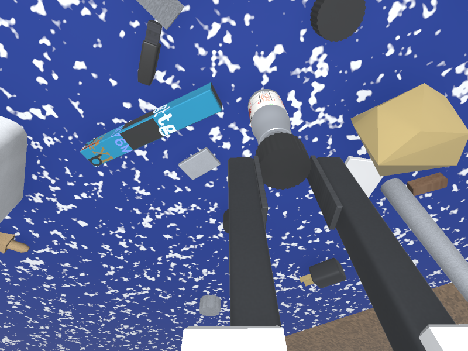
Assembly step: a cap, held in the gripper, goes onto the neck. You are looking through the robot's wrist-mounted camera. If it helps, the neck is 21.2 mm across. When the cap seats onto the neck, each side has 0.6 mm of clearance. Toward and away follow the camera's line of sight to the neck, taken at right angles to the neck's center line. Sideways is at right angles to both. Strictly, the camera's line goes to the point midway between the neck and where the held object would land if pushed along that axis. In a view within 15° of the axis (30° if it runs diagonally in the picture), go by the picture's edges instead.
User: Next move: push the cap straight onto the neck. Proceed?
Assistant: Yes. It's lined up and straight, so slide it straight on.

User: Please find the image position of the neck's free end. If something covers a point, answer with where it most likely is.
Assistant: (276, 143)

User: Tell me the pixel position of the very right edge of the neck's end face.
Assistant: (293, 138)

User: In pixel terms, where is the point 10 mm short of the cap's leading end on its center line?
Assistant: (282, 164)

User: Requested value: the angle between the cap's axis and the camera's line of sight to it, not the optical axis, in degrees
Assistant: 36°

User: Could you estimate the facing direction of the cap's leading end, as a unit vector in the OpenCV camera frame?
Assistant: [-0.01, -0.61, 0.79]

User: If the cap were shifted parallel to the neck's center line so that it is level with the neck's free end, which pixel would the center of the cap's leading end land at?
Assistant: (276, 144)

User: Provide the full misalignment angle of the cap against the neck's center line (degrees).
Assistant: 0°
